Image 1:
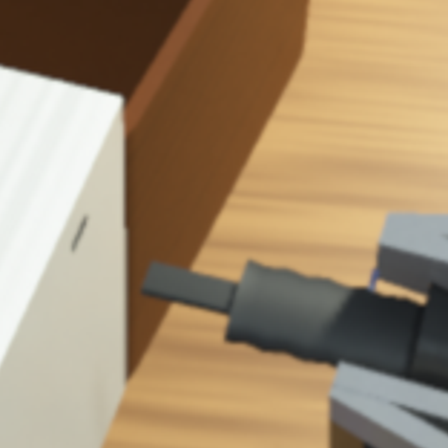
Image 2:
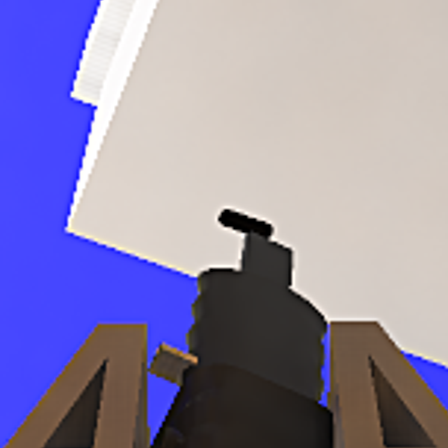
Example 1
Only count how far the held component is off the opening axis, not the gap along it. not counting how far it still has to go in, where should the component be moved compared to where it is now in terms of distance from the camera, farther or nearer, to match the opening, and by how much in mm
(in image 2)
farther, 2.1 mm

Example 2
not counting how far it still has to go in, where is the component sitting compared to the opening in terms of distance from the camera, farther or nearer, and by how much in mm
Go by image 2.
nearer, 2.1 mm

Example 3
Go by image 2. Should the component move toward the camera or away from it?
away

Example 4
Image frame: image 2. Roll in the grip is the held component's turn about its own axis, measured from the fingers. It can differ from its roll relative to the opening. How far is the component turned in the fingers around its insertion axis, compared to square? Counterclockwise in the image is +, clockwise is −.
-25°

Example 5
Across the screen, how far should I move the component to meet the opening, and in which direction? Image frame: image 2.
1.9 mm to the left

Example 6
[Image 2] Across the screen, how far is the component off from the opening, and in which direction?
1.9 mm to the right

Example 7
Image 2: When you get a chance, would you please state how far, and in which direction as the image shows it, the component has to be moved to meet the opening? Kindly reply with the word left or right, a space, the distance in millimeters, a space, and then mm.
left 1.9 mm

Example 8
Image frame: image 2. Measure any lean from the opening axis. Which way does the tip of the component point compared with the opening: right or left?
Right

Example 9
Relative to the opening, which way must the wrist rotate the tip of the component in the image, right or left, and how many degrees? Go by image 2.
Left, 2 degrees

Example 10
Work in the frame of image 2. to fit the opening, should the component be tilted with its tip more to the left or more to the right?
left
